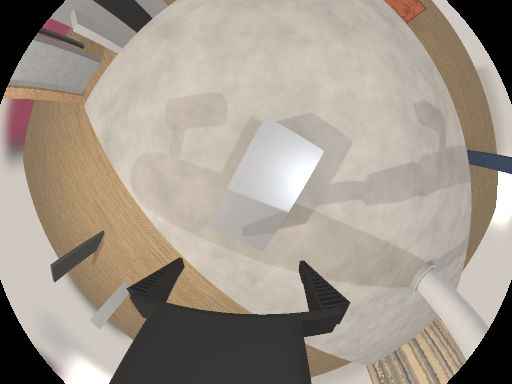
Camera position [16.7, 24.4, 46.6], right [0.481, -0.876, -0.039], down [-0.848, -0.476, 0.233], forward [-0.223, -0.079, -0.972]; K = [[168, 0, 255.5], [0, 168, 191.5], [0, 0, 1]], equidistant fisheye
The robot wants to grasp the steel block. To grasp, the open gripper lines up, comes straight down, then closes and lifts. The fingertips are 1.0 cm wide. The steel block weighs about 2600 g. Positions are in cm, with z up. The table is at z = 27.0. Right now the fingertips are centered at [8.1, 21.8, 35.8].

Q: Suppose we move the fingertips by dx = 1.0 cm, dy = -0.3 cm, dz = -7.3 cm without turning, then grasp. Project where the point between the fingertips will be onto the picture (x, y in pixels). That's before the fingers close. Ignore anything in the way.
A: [253, 222]

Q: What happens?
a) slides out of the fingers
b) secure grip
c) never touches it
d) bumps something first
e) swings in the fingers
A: a
